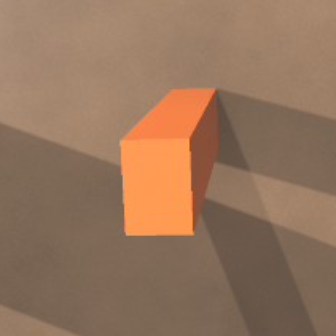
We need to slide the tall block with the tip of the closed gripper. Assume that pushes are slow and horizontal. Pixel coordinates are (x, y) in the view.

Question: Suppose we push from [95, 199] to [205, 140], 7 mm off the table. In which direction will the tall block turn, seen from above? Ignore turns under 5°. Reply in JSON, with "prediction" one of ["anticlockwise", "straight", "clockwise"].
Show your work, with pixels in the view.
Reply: In the view, it goes mostly right.
The center of mass is at [180, 146]. Projected to the push's height, it's at [193, 122].
The push's line passes below the center of mass.
Pushing right, below the center of mass, turns it counterclockwise.
Answer: {"prediction": "anticlockwise"}
